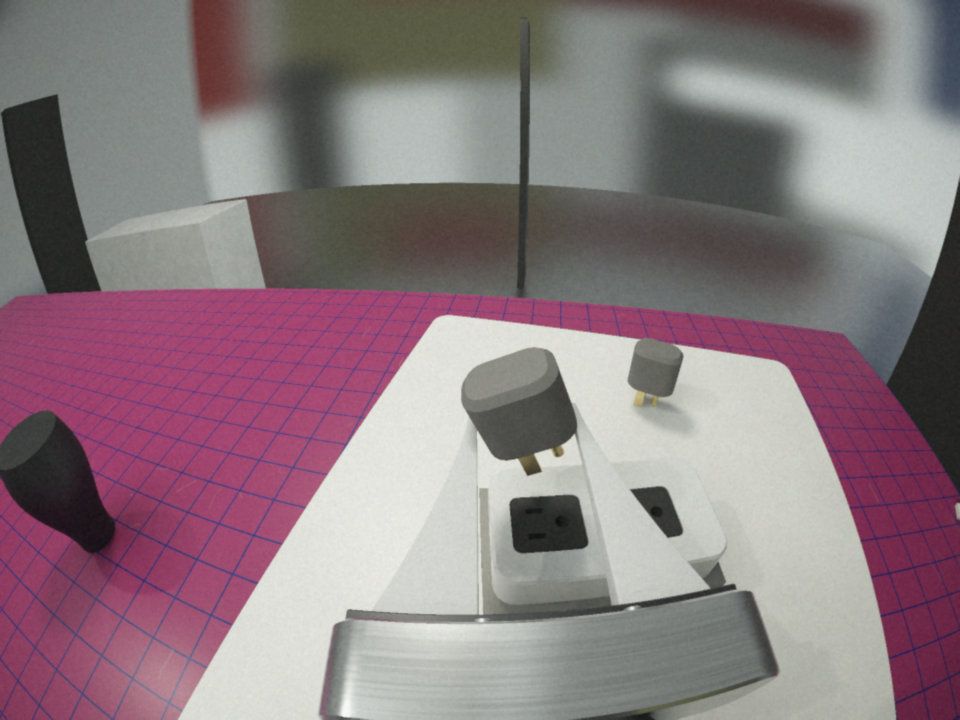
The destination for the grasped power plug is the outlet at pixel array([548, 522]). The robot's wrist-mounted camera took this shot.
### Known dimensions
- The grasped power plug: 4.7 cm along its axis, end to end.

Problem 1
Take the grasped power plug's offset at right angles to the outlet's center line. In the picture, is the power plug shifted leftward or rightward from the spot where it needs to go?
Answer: It's shifted leftward.
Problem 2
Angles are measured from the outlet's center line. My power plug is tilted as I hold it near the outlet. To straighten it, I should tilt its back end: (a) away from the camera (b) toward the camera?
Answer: a
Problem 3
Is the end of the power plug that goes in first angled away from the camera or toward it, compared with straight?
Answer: away
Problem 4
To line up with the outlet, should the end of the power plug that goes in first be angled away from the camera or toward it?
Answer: toward
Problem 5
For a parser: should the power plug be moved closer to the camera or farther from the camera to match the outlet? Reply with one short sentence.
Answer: It should be moved closer to the camera.
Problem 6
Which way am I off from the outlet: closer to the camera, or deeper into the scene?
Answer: Deeper into the scene.
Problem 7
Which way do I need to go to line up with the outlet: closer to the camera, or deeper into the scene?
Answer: Closer to the camera.
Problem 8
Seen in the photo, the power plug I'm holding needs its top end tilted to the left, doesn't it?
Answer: No
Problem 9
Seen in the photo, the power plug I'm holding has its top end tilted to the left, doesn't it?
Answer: Yes
